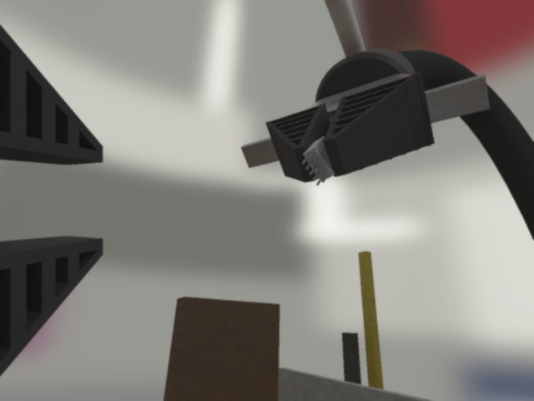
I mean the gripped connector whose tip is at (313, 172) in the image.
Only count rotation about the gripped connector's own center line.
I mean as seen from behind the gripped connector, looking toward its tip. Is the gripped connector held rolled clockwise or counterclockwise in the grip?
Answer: Clockwise
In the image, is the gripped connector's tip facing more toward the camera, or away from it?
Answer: Toward
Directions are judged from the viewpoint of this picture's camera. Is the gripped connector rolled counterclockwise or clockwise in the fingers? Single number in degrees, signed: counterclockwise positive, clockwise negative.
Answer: 16
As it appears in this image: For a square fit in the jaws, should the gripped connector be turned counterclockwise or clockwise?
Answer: Clockwise
